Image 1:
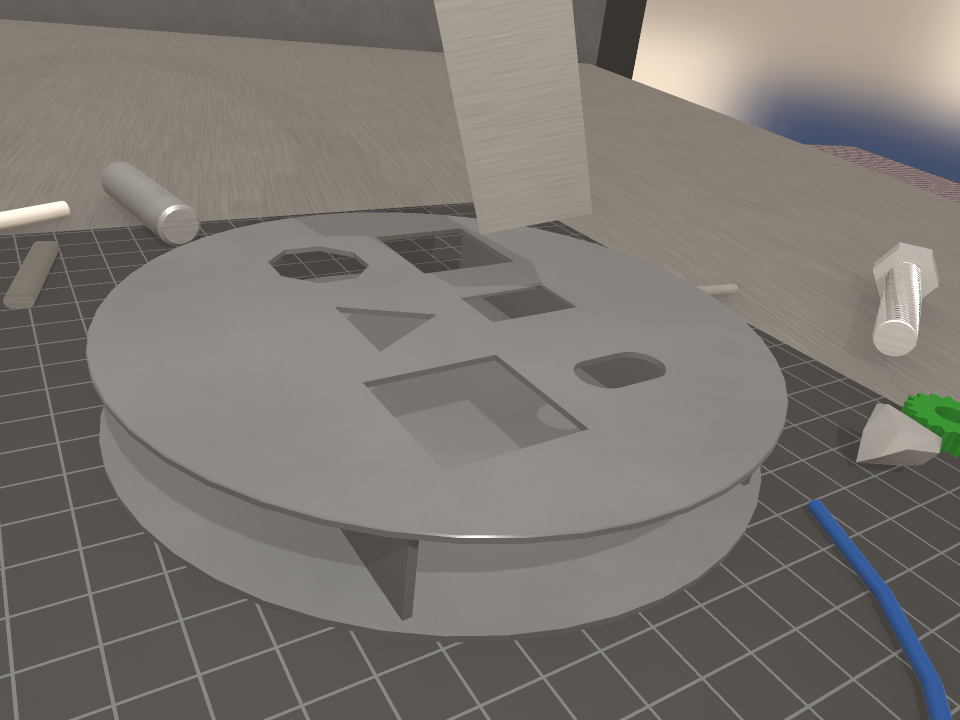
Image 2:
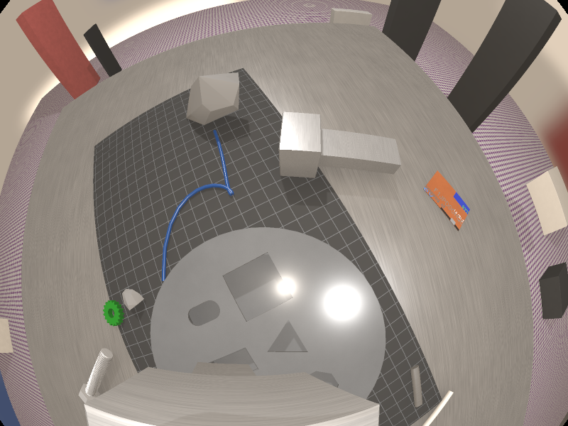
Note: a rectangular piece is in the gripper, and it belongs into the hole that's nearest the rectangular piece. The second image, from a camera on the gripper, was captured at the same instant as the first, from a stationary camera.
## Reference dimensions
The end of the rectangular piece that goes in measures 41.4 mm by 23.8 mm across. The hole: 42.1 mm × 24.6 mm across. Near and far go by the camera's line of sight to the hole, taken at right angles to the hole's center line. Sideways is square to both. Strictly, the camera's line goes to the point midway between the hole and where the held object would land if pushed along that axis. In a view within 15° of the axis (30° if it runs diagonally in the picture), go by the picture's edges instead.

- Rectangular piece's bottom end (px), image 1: [532, 209]
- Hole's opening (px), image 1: [520, 300]
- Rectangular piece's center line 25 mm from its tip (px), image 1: [522, 146]
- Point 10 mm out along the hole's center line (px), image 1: [523, 277]
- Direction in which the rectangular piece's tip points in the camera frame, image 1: [0.17, 0.78, 0.61]
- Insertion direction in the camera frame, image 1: [-0.11, 0.88, 0.47]
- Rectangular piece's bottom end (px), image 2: [223, 376]
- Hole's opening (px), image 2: [232, 366]
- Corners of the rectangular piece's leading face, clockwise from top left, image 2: [197, 361], [248, 364], [248, 389], [198, 388]
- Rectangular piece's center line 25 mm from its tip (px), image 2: [224, 385]
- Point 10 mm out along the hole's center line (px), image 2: [230, 370]
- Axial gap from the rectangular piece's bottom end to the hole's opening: 39.7 mm
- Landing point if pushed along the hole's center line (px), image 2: [234, 362]
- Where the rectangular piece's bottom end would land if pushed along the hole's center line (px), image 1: [518, 305]
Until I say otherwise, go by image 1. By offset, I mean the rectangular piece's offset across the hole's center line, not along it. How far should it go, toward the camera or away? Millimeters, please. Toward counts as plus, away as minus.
-5.2 mm
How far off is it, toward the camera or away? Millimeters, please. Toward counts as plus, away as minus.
+5.2 mm
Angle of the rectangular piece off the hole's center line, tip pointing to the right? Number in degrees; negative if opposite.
15
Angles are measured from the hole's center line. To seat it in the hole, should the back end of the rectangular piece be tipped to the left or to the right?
right
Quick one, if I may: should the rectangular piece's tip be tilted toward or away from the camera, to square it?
Toward
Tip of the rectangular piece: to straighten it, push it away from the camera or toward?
Toward
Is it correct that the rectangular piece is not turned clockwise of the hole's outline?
No
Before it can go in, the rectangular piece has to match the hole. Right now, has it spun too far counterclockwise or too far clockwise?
clockwise
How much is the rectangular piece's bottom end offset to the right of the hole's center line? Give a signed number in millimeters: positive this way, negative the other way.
-0.4
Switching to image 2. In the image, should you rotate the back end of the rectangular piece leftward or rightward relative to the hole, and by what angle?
Leftward, 9°
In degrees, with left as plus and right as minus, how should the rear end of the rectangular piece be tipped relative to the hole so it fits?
+9°
